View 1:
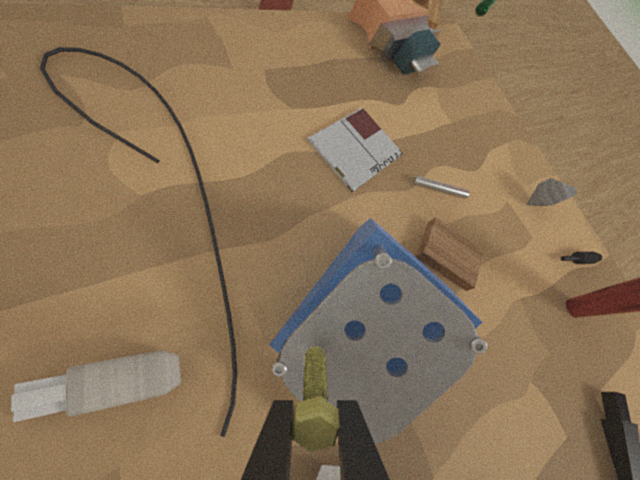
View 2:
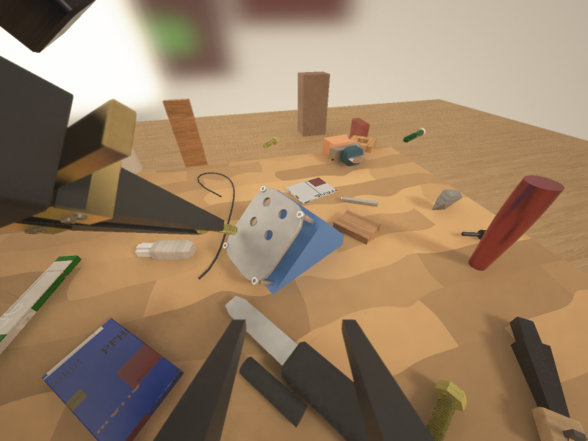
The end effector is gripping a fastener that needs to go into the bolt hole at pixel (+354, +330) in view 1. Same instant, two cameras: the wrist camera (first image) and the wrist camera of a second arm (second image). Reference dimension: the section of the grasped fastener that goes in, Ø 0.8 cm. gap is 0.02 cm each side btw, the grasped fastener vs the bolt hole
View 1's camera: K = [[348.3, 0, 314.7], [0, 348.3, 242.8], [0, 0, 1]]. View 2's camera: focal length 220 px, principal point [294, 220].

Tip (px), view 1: [315, 355]
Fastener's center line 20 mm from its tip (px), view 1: [315, 392]
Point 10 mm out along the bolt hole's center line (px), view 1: [355, 342]
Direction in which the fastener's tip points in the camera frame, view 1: [0.00, -0.29, 0.96]
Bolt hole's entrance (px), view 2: [253, 221]
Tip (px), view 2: [234, 230]
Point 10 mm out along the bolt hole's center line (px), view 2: [245, 217]
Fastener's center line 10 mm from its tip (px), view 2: [225, 228]
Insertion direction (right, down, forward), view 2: [0.52, 0.30, 0.80]
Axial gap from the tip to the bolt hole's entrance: 6.6 mm
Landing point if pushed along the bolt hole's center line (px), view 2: [239, 232]
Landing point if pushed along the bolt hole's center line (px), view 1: [316, 346]
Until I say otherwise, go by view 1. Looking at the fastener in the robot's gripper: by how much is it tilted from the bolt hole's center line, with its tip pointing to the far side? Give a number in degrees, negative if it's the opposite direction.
-7
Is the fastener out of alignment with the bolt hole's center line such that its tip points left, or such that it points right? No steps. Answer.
Left
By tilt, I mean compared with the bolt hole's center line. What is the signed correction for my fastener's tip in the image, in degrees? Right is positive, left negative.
6°
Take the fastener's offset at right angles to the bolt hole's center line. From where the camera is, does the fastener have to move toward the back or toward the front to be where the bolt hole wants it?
front
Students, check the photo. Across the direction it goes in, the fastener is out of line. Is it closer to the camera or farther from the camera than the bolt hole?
Farther
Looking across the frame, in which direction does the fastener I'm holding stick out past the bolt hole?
To the left.
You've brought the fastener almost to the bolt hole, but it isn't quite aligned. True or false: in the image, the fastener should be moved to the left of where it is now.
False
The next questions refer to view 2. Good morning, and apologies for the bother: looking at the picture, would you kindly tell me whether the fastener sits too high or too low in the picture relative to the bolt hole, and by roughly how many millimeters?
Too low, by 13.0 mm
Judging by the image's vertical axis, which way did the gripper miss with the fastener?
Down
